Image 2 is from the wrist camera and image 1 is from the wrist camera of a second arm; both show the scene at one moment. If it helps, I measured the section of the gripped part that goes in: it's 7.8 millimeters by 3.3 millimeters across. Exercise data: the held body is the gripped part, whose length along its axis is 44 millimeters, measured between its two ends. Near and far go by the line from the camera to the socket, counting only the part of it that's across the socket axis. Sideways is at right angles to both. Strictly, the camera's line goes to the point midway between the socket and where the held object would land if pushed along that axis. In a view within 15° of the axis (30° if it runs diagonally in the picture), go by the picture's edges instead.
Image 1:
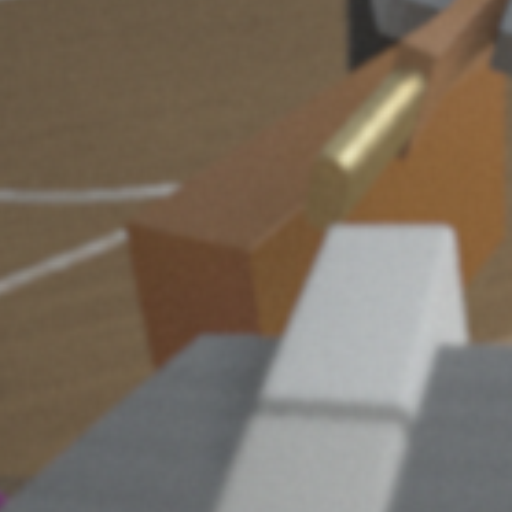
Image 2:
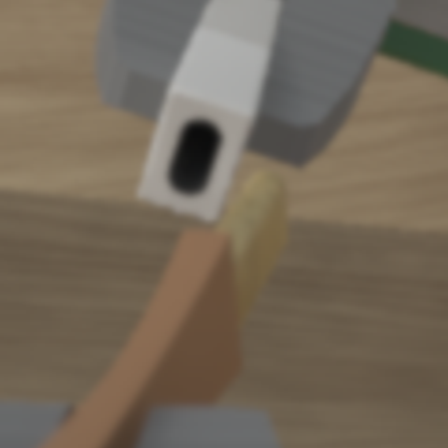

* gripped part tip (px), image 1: [326, 195]
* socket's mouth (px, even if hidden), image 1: [402, 299]
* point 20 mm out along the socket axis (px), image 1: [446, 156]
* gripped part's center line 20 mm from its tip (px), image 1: [418, 83]
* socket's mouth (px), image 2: [194, 158]
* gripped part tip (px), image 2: [269, 209]
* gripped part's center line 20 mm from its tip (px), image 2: [197, 331]
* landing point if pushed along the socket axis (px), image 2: [277, 160]
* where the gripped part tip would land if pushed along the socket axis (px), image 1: [292, 267]
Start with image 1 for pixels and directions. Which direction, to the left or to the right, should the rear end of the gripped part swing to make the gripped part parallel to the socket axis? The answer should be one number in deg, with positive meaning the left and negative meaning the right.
10
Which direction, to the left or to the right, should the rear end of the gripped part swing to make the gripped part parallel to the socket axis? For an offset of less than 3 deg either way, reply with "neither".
left
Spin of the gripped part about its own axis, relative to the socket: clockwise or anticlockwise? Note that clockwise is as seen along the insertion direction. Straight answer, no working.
anticlockwise
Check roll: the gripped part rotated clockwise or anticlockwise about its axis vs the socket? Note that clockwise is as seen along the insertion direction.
anticlockwise
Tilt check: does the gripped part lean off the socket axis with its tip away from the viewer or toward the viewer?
away
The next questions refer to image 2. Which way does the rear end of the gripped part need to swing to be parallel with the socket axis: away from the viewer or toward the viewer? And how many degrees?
1 deg away
